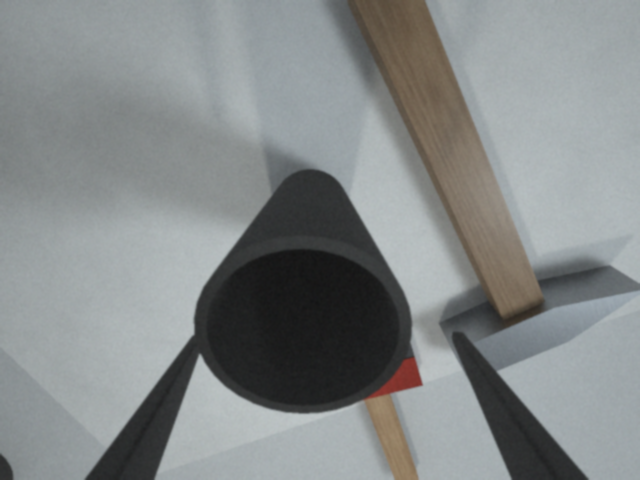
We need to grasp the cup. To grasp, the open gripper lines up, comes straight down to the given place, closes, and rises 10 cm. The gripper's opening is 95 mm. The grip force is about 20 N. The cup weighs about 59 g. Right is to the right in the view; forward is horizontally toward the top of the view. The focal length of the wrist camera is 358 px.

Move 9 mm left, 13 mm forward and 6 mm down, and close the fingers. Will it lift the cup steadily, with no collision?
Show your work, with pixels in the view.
Open fingertips: (179, 299) and (426, 297)
Their height above the table: 78 mm
Way in: clear.
The fingers overlap it by 37 mm from their tips.
Width at the pads: 57 mm
Once gripped, the pads press on it about 10° from head-on.
Weight: about 59 g
Center of mass: (308, 247), 12 mm horizontally from the middle of where it's gripped
The pads can hold that.
Answer: Yes
